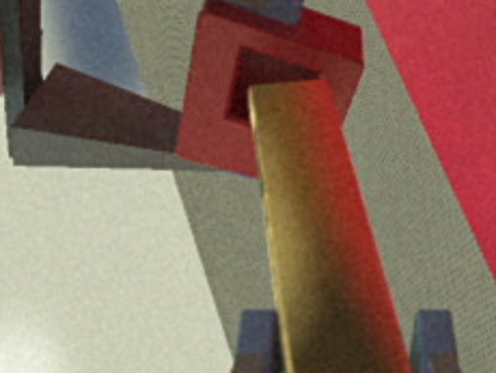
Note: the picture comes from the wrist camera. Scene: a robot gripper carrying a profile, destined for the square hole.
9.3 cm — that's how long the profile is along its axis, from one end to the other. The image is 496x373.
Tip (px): (290,117)
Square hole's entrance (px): (272,96)
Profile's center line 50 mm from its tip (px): (320,261)
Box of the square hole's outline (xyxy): [227, 48, 321, 137]
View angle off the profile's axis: 35.2°
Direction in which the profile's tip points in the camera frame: [-0.19, -0.75, 0.64]
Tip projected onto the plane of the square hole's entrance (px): (293,93)
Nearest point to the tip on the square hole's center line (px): (269,120)
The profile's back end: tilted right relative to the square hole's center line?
Yes
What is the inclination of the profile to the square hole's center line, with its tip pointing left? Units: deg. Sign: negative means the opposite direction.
10.5
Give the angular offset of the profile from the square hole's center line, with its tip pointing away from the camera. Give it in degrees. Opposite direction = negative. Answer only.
-1.2
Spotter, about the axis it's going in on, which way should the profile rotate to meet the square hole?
Clockwise
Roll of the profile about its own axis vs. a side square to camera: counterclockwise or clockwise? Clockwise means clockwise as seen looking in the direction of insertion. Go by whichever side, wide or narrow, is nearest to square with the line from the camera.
Clockwise
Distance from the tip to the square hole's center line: 5.7 mm
